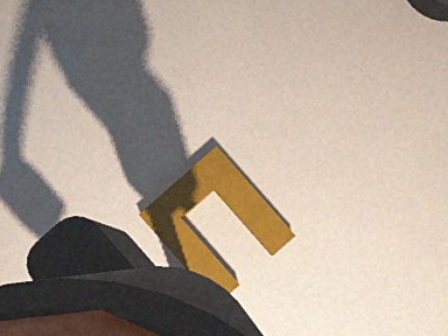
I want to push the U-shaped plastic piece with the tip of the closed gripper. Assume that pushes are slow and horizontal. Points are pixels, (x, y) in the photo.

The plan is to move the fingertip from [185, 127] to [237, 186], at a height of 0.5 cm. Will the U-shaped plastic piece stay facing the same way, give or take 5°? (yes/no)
no
